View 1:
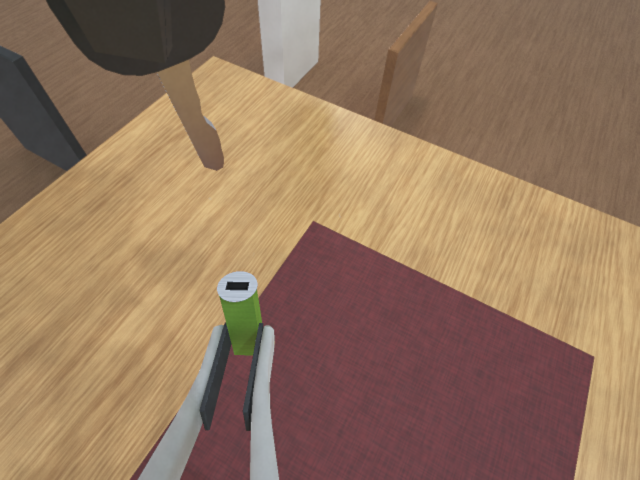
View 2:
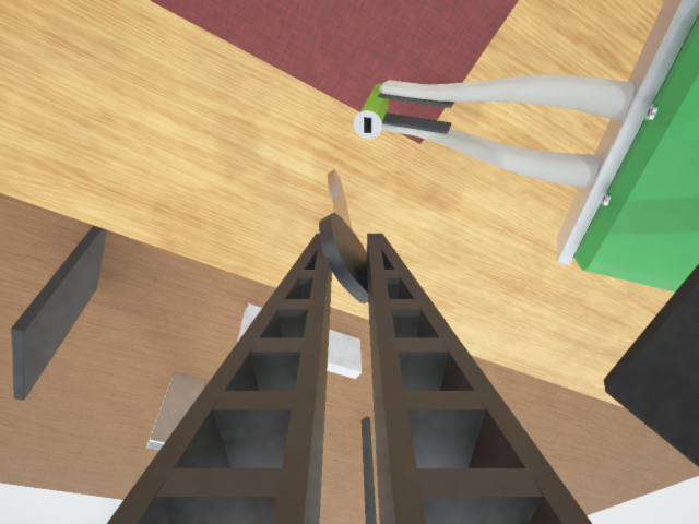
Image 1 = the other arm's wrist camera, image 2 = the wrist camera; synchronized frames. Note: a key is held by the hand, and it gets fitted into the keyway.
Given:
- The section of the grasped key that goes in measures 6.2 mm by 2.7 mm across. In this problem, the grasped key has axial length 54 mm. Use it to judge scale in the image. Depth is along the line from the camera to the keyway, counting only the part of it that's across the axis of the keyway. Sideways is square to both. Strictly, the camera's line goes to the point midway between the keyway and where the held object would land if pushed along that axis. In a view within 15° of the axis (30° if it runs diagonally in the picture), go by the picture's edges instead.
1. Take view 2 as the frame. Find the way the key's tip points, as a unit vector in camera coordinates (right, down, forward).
[-0.14, -0.71, 0.70]
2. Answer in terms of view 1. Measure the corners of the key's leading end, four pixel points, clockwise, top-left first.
[212, 163], [219, 159], [223, 167], [216, 170]
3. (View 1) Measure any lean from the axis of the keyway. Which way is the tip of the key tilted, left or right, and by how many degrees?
Right, 9 degrees
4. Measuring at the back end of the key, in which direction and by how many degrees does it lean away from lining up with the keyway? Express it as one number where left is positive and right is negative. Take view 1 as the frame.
+9°
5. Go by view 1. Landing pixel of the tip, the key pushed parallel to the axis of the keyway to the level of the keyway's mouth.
[239, 276]
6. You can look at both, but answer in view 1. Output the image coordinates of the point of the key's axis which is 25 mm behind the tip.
[181, 83]
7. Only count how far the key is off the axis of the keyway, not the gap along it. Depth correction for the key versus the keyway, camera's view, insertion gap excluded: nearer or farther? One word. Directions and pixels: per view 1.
nearer
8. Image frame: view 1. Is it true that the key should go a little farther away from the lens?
No
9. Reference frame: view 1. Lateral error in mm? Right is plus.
1.1 mm
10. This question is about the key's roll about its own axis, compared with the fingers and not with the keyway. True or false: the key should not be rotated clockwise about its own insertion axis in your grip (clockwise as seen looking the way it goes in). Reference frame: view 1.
False
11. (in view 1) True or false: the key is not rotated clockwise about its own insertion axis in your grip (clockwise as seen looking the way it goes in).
True
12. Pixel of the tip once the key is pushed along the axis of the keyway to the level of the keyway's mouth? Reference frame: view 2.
[358, 124]
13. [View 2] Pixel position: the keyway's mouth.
[367, 125]
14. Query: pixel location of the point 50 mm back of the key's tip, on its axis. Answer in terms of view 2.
[354, 279]
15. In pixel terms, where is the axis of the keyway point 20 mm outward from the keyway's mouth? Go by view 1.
[227, 237]
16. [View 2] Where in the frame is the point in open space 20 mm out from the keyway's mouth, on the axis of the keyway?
[356, 147]
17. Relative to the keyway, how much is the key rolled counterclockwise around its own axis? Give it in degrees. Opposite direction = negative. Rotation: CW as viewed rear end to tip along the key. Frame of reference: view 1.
30
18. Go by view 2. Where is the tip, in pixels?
[332, 173]
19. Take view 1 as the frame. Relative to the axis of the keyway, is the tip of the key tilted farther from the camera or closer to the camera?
Farther
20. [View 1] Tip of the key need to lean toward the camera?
Yes
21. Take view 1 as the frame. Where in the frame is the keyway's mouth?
[237, 286]
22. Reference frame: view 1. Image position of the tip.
[217, 165]
